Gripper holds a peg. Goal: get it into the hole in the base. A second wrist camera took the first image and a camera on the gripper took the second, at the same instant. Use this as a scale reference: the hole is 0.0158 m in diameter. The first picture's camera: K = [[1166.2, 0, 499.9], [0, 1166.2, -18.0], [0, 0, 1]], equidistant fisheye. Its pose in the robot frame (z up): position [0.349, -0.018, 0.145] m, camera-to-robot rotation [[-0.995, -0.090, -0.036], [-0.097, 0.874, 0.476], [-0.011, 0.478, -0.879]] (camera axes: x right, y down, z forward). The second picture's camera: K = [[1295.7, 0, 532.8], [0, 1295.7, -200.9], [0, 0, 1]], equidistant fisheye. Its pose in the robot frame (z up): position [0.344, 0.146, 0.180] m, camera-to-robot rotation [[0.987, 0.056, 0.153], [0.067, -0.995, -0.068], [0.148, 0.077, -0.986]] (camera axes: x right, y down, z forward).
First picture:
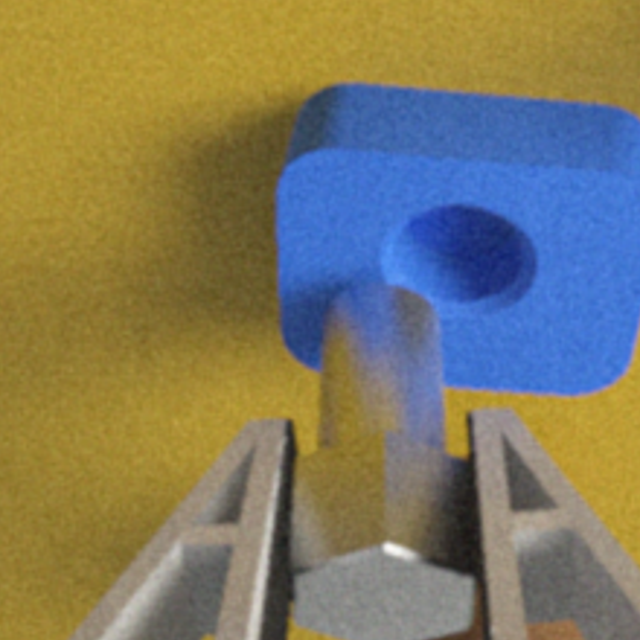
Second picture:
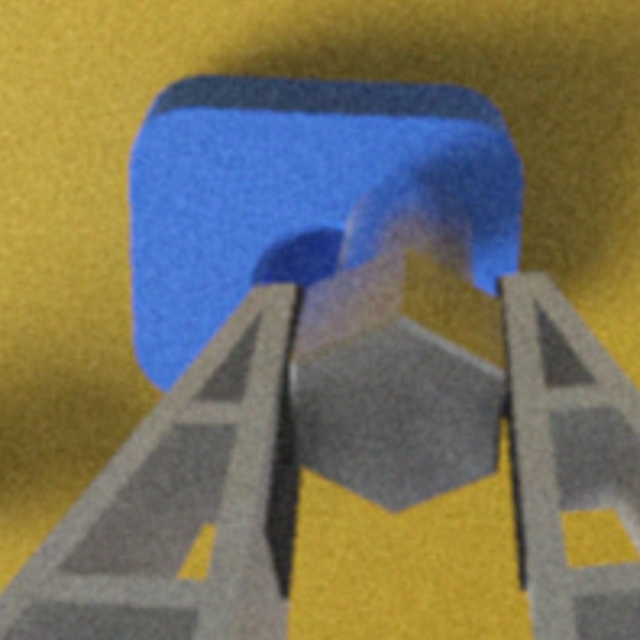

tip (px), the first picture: (381, 325)
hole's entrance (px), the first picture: (458, 264)
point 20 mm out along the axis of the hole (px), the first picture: (451, 388)
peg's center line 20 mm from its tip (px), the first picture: (381, 450)
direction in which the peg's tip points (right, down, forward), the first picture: [-0.08, -0.47, 0.88]
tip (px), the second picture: (409, 235)
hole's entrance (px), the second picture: (330, 293)
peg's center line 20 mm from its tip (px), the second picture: (403, 315)
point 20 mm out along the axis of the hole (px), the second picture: (331, 377)
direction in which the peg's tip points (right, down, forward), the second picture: [-0.06, -0.08, 0.99]
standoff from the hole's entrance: 2.6 mm
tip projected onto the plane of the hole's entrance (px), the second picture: (408, 226)
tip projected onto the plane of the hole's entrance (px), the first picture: (383, 310)
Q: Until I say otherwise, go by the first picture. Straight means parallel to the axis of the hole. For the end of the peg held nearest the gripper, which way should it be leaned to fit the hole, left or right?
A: left
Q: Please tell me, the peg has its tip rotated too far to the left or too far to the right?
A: Too far to the left.
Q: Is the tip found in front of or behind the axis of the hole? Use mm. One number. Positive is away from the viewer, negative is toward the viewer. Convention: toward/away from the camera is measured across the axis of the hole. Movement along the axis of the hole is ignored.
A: +9.2
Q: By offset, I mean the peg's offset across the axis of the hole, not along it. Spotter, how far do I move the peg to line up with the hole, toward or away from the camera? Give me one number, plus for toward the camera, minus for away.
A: +9.2 mm
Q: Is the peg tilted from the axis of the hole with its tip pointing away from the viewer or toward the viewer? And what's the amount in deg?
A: 1° away
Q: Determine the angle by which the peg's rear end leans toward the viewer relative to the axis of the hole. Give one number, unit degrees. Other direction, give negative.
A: +1
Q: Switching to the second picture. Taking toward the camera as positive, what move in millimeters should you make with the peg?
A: -8.2 mm
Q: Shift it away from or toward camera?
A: Away
